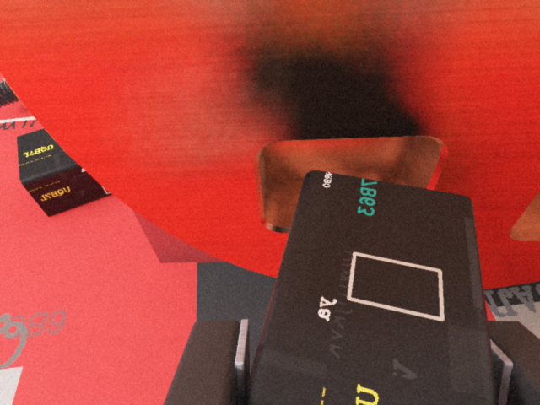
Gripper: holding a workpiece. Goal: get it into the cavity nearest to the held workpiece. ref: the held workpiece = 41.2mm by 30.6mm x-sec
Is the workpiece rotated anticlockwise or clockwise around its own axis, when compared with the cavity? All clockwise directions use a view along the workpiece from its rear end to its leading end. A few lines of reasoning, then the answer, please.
Across its leading end, its midline runs from (301, 207) to (454, 235)
Matched to the cavity, that would run from (301, 209) to (455, 234)
So it's rolled about 2° clockwise
Answer: clockwise
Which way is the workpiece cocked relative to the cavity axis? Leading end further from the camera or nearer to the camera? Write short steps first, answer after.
If it were straight, the workpiece would be seen about 55° from end-on
It's seen about 50° from end-on
Its rear end leans 55 - 50 = 5° nearer to the camera, so its leading end points further from the camera
Answer: further
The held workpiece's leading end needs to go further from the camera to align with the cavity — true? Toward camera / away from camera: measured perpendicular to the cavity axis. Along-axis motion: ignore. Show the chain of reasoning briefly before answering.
Leading end at (375, 221), cavity at (344, 191)
Gap along the axis ≈ 10.6 mm
Pushed straight in, it lands at (369, 192)
Its miss has a component of 4.6 px further from the camera
Scale that way ≈ 2.21 px/mm
Offset = 4.6 / 2.21 = 2.1 mm
Answer: no
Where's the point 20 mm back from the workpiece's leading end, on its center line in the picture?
(369, 284)
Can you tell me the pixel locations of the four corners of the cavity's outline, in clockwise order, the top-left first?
(256, 145), (449, 139), (413, 227), (265, 231)
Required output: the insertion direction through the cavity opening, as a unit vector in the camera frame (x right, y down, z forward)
[0.00, -0.77, 0.64]
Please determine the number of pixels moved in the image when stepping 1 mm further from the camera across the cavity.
2.2
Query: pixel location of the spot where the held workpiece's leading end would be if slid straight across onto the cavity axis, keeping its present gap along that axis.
(349, 220)
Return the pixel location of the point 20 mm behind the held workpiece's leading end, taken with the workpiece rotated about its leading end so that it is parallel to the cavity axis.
(389, 287)
